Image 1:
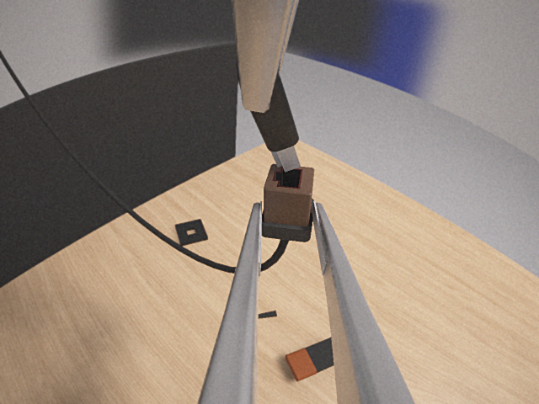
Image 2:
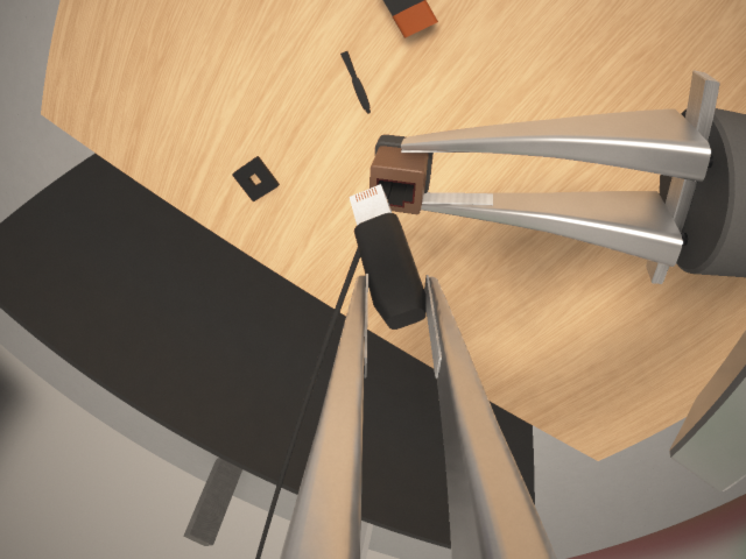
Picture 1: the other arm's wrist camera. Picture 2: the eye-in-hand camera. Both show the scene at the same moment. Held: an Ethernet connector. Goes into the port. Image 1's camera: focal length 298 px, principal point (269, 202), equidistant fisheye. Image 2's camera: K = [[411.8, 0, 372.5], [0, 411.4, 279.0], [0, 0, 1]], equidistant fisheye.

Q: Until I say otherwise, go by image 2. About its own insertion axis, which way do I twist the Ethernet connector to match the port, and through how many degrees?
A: Clockwise, through 20 degrees.

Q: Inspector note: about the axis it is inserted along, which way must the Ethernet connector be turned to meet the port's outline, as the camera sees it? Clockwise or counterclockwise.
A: clockwise

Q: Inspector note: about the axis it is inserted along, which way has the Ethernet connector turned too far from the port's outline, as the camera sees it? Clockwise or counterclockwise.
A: counterclockwise

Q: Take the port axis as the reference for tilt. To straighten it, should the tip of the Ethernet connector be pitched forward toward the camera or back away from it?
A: The tip should be pitched back away from the camera.

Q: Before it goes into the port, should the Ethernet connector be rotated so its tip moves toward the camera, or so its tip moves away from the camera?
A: It should be rotated so its tip moves away from the camera.

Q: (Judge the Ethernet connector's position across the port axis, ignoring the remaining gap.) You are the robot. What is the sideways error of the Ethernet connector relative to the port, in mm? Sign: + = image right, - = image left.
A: -8.5 mm

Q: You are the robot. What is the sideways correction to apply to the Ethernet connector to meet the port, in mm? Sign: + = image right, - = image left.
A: +8.5 mm

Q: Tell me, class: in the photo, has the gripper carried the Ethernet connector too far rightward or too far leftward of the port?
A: It has carried it too far leftward.

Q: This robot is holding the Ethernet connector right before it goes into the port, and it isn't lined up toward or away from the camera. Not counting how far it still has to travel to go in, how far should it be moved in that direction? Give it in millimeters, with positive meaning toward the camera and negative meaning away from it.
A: +3.8 mm

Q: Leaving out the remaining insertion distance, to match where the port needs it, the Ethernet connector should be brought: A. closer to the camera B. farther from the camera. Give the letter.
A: A

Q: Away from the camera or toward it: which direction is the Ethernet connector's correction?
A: Toward the camera.

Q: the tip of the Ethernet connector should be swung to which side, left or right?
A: right

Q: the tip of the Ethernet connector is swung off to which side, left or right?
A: left
